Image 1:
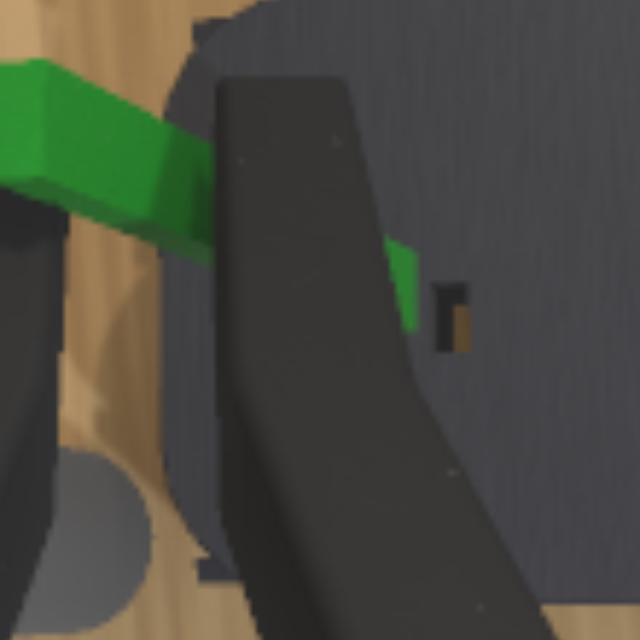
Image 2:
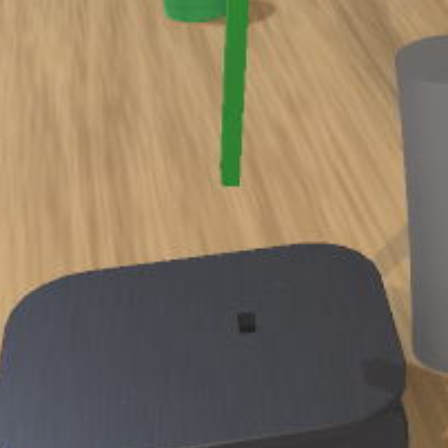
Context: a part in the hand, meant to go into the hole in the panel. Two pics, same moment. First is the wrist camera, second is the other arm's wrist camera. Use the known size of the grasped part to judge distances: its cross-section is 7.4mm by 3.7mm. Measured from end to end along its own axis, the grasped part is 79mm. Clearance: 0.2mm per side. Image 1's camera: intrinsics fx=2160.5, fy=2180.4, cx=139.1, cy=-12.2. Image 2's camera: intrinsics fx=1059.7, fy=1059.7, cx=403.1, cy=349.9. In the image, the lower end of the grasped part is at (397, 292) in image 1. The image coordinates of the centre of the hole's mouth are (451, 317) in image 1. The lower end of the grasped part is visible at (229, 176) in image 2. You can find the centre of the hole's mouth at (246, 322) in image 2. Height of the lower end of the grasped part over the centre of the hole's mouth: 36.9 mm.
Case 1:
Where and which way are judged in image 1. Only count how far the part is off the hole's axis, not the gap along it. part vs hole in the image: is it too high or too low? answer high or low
low

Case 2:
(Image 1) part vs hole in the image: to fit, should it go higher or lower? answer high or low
high

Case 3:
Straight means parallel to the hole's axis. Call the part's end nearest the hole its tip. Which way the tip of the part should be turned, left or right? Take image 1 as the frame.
It should be turned to the left.

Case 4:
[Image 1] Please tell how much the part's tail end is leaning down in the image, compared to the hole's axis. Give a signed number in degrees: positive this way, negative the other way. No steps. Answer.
-1

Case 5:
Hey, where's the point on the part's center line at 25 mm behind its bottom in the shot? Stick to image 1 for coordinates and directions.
(308, 252)

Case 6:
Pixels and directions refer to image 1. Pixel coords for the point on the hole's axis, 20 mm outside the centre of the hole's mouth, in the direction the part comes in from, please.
(431, 295)

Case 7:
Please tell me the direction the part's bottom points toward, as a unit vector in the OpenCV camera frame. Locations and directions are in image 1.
[0.40, 0.26, 0.88]

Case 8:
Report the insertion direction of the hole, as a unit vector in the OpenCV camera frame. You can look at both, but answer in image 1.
[0.24, 0.25, 0.94]

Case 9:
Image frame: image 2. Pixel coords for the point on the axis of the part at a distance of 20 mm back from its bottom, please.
(233, 87)

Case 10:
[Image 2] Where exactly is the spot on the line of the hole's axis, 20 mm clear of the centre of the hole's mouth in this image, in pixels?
(234, 250)

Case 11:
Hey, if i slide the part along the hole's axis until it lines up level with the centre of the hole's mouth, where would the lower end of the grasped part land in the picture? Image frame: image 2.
(251, 317)

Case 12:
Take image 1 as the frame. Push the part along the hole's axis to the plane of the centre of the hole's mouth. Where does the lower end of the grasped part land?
(439, 333)
